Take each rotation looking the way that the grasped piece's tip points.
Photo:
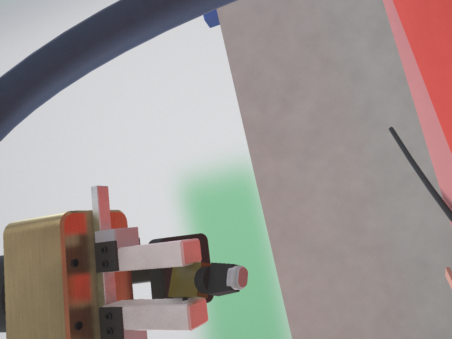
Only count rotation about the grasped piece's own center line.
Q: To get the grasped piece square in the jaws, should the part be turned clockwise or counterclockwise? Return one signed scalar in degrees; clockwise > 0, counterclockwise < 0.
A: +19
